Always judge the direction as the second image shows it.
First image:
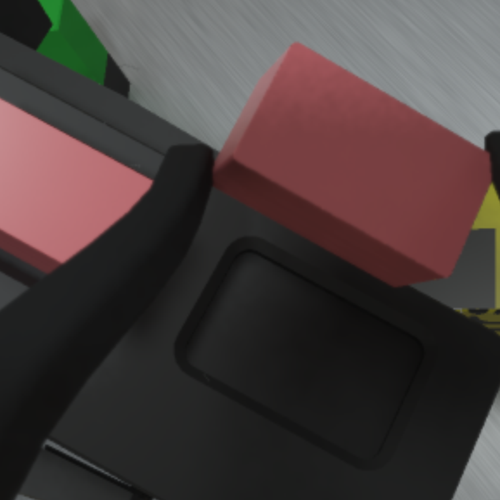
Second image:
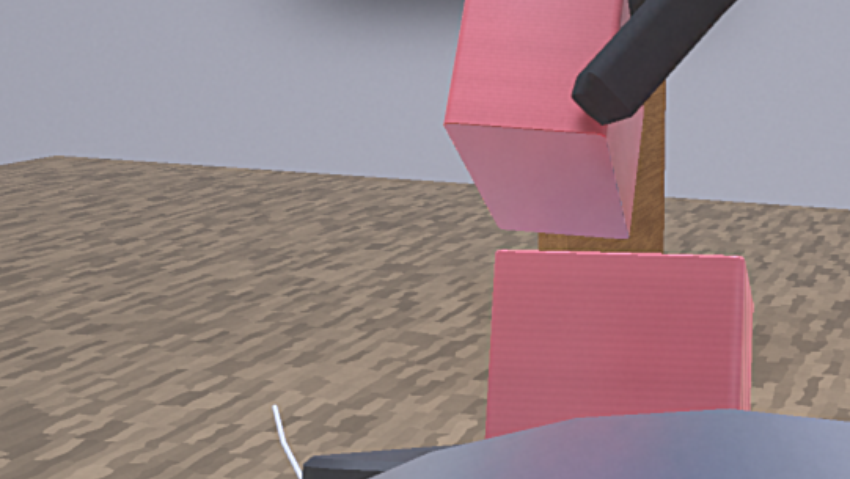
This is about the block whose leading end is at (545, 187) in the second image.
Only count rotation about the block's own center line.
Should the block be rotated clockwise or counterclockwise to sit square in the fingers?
clockwise

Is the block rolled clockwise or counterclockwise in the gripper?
counterclockwise
